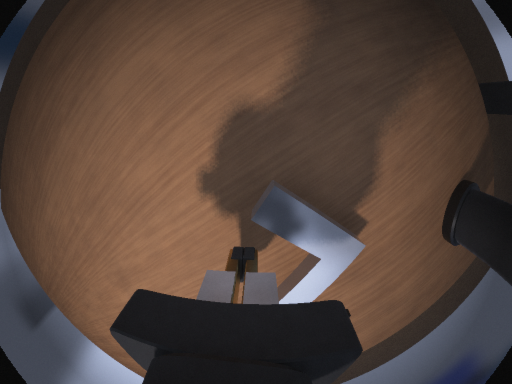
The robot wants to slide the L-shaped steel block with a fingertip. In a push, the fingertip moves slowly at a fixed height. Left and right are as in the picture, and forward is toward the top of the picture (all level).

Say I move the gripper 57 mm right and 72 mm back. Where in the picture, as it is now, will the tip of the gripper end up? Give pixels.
(302, 312)

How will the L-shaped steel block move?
It slides, and turns counterclockwise by about 30° (seen from above).
